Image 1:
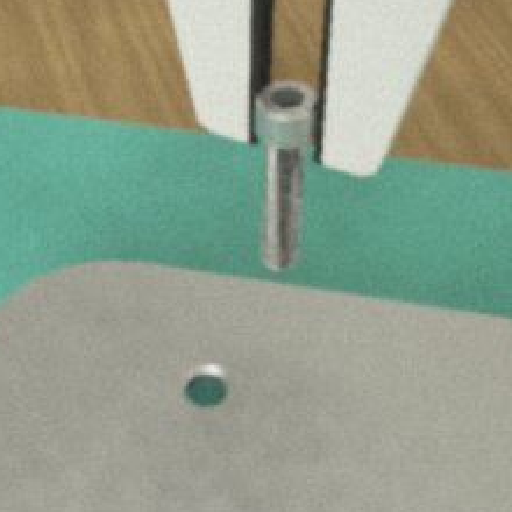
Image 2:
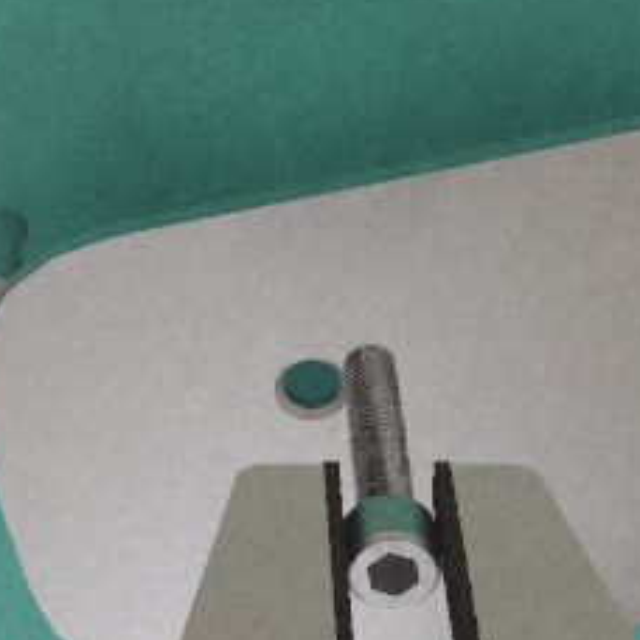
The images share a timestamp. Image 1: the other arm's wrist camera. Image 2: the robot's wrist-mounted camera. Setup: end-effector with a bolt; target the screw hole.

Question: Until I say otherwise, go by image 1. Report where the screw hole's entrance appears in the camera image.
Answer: (206, 385)

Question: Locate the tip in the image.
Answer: (279, 258)

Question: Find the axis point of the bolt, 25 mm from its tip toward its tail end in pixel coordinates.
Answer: (286, 115)

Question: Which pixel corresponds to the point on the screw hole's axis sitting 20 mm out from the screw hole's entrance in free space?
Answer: (206, 286)

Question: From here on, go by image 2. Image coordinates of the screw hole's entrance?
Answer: (312, 389)

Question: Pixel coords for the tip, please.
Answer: (369, 365)

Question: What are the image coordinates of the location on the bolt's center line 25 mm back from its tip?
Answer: (390, 551)

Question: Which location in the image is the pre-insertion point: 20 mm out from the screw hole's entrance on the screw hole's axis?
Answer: (320, 520)

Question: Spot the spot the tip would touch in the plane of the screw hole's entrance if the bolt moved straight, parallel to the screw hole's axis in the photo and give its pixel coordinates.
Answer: (359, 275)

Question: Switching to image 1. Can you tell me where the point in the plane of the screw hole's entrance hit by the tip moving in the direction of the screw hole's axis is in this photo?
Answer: (275, 331)

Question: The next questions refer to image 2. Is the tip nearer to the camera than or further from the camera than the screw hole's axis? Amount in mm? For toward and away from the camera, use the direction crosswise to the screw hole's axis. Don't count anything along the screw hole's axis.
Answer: Nearer, 13.1 mm

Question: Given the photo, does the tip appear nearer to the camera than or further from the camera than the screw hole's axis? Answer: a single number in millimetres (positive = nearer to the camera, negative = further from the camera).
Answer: +13.1

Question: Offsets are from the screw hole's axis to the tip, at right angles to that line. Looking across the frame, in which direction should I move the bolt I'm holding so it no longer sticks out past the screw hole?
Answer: To the left.

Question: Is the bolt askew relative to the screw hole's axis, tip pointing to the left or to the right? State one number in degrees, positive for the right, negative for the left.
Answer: 0

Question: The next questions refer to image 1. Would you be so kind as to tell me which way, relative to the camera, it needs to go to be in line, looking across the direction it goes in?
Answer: Toward the camera

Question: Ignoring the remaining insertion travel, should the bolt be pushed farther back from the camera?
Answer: No.
